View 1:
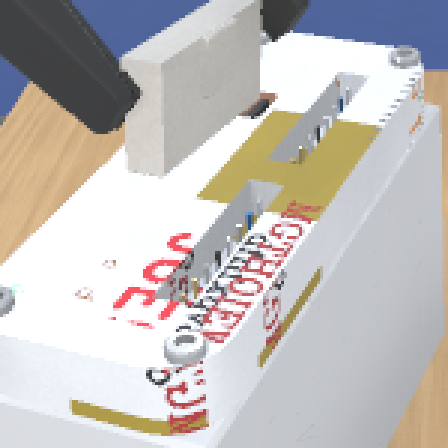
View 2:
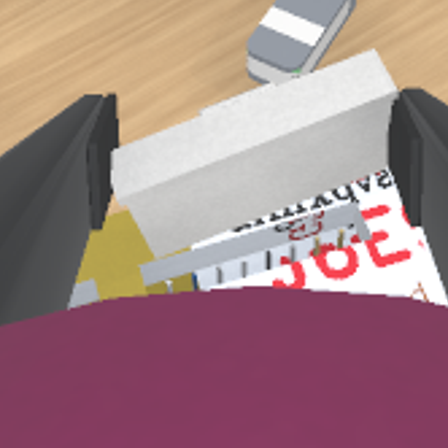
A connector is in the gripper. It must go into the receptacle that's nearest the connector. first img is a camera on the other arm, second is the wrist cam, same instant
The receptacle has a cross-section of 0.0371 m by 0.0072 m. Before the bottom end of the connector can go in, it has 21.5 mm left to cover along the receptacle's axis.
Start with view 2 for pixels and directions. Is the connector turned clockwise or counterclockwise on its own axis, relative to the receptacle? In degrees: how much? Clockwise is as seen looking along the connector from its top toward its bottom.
counterclockwise, 1°

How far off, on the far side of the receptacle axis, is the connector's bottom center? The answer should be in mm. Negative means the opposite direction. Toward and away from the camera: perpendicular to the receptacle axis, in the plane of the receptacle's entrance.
-1.6

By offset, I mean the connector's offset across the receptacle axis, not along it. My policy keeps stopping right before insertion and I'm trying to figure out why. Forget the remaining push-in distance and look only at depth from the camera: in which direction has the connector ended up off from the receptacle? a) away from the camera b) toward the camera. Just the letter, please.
b

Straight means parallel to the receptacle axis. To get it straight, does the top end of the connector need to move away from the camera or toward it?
Away

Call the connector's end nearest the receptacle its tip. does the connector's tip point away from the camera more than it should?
yes

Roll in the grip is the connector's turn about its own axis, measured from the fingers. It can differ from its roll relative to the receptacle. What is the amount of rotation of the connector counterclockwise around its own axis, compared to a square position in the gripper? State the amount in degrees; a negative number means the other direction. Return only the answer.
+19
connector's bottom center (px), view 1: (197, 133)
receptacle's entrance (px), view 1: (222, 237)
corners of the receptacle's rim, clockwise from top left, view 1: (249, 179), (284, 185), (190, 305), (152, 296)
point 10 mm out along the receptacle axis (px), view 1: (218, 189)
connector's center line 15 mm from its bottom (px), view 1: (197, 49)
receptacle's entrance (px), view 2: (256, 251)
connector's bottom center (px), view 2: (269, 192)
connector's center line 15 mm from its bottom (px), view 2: (253, 140)
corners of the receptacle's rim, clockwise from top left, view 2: (138, 265), (355, 201), (373, 238), (150, 305)
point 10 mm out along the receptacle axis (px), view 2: (255, 221)
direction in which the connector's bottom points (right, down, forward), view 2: [0.20, 0.60, 0.77]
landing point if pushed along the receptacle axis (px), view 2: (269, 261)
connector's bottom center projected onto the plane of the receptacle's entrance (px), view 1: (207, 240)

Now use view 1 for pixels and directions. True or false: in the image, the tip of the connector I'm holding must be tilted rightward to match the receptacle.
True

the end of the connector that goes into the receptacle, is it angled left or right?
left
